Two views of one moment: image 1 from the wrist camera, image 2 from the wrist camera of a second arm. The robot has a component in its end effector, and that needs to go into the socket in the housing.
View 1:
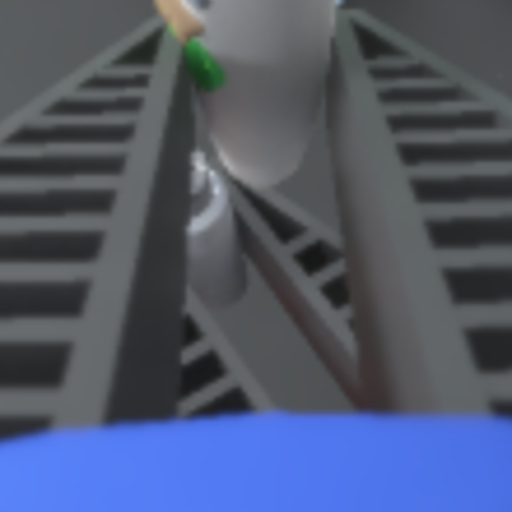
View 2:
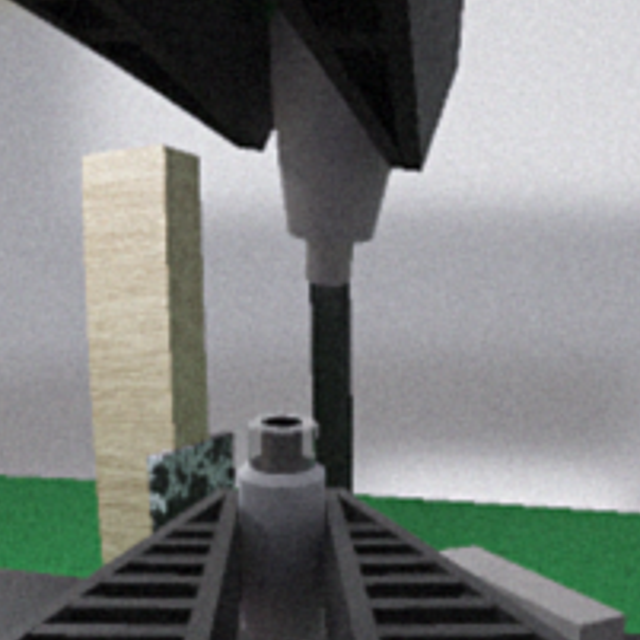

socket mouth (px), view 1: (174, 170)
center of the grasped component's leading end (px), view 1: (262, 170)
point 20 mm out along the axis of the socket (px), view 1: (148, 89)
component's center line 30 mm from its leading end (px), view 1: (258, 37)
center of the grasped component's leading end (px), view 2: (327, 280)
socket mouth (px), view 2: (281, 421)
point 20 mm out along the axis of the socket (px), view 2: (281, 286)
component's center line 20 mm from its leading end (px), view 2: (338, 106)
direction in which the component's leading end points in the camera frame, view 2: [-0.04, 0.84, 0.54]
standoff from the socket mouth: 24 mm
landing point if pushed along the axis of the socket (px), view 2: (324, 476)
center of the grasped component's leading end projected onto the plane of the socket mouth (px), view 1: (284, 265)

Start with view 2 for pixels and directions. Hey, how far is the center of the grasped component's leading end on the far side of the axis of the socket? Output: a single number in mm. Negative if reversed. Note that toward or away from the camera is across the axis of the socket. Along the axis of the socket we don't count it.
-23

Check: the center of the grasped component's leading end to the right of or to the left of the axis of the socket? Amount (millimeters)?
right, 6 mm

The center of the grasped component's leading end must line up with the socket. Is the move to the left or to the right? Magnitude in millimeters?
left, 6 mm

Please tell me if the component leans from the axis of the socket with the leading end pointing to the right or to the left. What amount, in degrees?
left, 3°

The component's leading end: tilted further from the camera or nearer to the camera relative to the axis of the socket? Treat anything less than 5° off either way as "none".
further
